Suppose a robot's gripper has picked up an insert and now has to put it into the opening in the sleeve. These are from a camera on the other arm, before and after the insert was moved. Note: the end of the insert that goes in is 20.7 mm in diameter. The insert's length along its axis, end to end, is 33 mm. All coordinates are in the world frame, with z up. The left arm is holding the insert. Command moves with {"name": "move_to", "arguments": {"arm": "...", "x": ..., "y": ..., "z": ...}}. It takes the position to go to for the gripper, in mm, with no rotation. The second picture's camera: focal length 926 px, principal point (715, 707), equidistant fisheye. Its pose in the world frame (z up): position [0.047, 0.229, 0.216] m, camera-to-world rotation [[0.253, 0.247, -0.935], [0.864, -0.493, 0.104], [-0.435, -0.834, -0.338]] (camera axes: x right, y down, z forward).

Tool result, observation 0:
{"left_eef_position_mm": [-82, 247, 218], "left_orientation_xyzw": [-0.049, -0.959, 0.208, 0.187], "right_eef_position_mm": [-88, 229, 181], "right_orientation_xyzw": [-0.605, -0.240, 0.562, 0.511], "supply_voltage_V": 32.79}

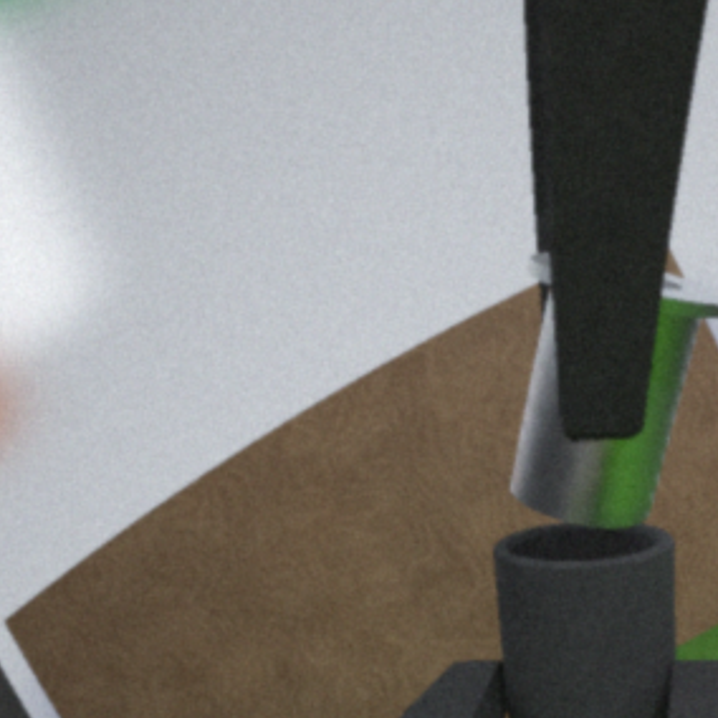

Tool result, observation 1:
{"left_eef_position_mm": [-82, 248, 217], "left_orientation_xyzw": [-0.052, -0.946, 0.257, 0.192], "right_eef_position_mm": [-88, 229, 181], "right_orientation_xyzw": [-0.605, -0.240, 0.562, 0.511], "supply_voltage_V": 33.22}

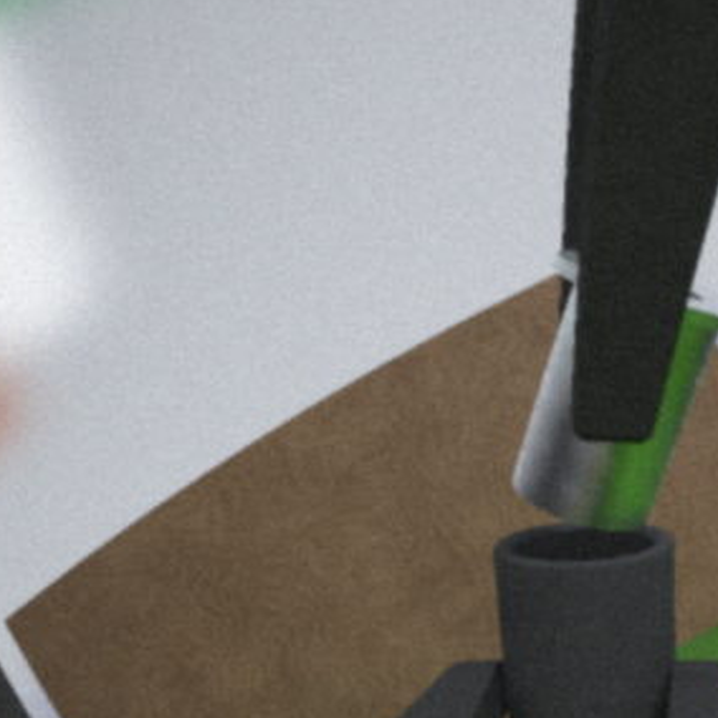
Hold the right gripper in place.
{"name": "move_to", "arguments": {"arm": "right", "x": -88, "y": 229, "z": 181}}

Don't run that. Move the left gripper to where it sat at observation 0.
{"name": "move_to", "arguments": {"arm": "left", "x": -82, "y": 247, "z": 218}}
